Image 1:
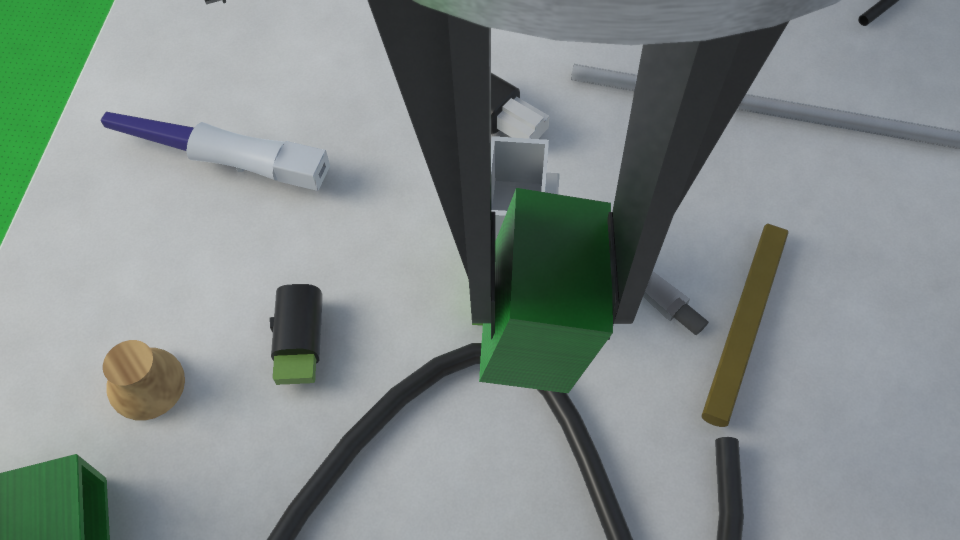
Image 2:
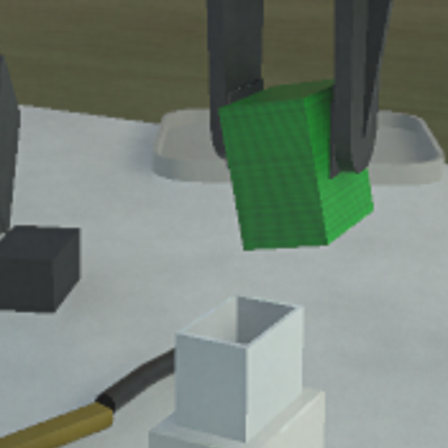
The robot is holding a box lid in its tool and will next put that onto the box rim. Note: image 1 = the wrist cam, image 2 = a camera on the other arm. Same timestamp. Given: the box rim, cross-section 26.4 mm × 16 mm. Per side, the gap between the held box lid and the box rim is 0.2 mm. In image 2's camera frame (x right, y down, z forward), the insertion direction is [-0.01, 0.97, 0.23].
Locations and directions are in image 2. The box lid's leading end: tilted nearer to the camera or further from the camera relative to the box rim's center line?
Nearer
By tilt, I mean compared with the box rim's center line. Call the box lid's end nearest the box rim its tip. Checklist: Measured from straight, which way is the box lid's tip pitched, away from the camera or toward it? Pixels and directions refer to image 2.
The tip is pitched 5.0° toward the camera.
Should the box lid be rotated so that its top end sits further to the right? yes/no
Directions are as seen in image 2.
yes
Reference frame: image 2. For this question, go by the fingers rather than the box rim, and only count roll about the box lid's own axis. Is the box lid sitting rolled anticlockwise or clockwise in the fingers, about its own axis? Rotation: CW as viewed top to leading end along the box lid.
Clockwise
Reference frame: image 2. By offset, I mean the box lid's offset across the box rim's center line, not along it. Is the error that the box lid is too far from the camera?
Yes
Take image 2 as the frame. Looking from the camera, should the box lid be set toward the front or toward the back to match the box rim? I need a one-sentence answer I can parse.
It should be set toward the front.
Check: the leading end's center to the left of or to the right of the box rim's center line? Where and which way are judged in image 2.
Right
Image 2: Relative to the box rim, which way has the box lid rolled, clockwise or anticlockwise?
Anticlockwise
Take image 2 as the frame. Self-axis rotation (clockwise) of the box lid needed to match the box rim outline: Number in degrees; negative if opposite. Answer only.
+2.3
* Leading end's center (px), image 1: [526, 326]
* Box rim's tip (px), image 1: [516, 176]
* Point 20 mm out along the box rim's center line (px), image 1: [517, 129]
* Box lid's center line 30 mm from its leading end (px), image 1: [558, 266]
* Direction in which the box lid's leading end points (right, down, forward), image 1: [-0.18, 0.48, 0.86]
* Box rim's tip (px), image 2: [241, 319]
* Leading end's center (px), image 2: [310, 230]
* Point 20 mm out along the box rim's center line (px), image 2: [243, 225]
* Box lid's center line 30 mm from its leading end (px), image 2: [290, 107]
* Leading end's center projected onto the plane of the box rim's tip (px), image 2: [310, 250]
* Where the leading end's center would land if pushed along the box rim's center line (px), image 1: [525, 335]
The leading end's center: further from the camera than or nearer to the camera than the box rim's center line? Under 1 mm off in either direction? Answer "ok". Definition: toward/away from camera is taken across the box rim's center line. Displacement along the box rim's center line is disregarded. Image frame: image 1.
Nearer
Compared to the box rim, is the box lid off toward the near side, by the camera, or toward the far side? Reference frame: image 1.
Toward the near side, 48.4 mm.
